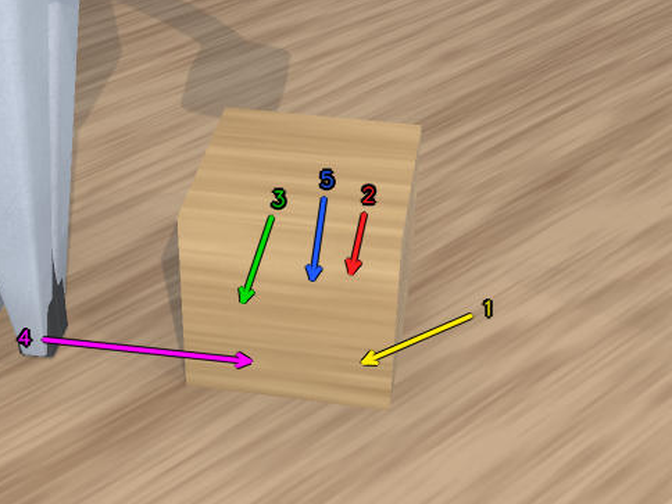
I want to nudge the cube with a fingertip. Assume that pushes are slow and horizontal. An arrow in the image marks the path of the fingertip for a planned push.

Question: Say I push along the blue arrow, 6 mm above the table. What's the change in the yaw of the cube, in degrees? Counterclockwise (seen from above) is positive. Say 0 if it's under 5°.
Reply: 0
